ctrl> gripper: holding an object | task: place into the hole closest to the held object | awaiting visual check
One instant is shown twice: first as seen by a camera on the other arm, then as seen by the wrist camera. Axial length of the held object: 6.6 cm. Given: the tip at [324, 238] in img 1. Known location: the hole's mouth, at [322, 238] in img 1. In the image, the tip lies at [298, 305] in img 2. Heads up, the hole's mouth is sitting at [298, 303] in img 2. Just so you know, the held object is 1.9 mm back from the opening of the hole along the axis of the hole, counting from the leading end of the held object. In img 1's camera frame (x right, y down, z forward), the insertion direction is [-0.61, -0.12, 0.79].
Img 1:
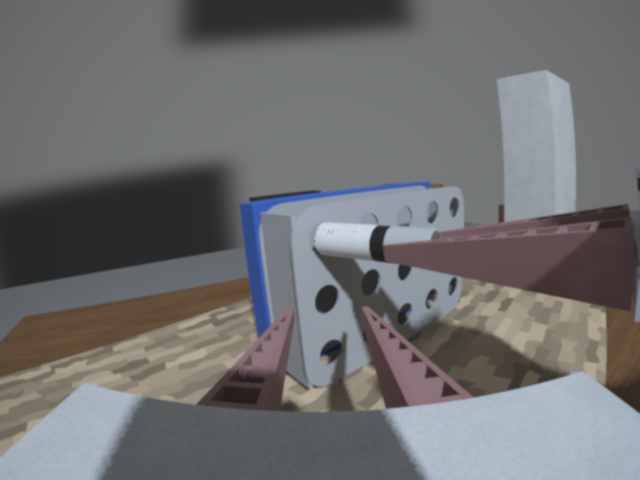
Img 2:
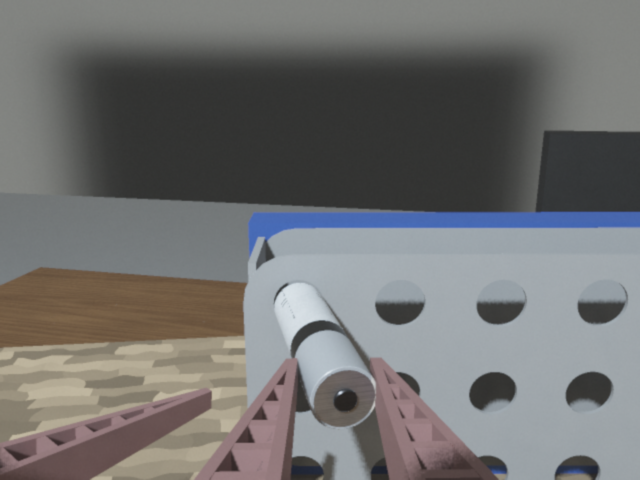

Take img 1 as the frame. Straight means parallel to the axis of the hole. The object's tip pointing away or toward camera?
toward
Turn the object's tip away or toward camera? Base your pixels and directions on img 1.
away
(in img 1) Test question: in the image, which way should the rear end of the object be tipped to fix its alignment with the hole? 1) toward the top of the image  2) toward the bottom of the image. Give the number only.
2
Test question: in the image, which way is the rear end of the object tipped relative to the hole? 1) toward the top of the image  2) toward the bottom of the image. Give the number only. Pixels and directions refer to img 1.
1
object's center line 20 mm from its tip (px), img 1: [354, 241]
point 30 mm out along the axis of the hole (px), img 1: [359, 245]
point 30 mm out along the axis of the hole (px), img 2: [295, 339]
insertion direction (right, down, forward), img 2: [0.00, -0.27, 0.96]
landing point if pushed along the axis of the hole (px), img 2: [298, 303]
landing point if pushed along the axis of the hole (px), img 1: [322, 238]
